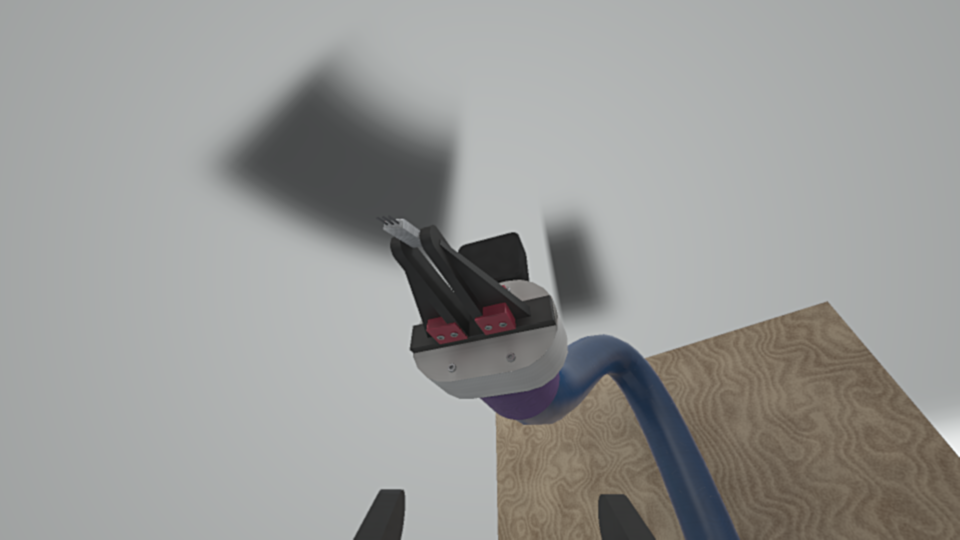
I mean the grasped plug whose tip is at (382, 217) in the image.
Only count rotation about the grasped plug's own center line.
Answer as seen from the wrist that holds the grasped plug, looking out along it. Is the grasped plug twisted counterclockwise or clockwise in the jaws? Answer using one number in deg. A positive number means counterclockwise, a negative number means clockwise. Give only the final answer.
12
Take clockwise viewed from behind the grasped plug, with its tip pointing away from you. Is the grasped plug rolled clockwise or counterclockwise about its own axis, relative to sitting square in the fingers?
counterclockwise
